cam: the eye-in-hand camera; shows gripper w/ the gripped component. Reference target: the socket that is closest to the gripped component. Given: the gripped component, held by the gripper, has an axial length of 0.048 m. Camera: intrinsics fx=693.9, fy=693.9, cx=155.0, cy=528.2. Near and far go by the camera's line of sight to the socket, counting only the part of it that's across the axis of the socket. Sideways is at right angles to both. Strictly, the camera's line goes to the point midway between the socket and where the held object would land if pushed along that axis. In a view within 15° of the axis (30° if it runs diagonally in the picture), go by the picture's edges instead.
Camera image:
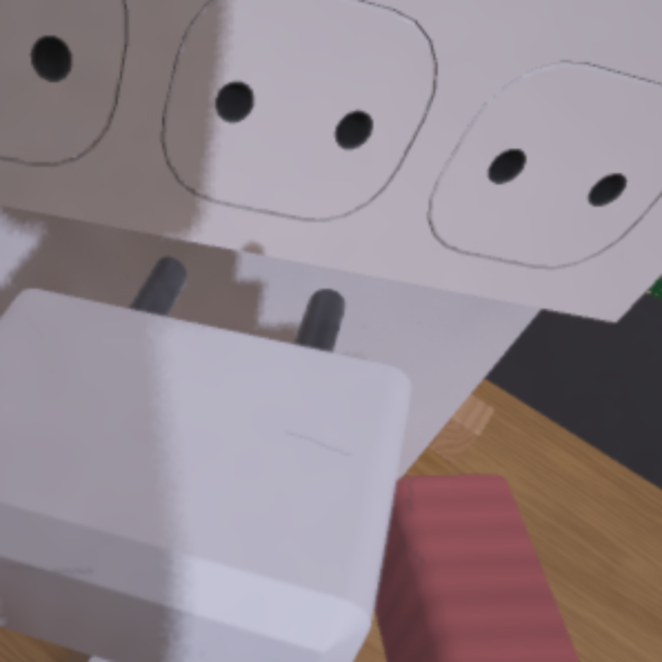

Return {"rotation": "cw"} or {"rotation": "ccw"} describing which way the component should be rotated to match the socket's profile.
{"rotation": "cw"}
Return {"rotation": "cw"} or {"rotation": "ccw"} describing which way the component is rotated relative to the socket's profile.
{"rotation": "ccw"}
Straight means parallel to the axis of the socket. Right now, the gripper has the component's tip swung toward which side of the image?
Right
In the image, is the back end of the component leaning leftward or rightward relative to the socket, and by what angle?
Leftward, 18°
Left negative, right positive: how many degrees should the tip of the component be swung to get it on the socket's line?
-18°
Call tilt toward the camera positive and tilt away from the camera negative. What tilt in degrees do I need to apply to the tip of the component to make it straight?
+10°
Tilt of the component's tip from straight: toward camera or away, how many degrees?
Away, 10°
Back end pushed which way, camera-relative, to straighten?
Away from the camera.
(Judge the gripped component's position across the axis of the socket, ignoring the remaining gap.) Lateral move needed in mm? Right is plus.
11 mm
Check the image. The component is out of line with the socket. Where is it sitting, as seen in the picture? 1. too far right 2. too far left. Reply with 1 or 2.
2
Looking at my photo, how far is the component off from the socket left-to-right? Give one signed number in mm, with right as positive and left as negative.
-11 mm
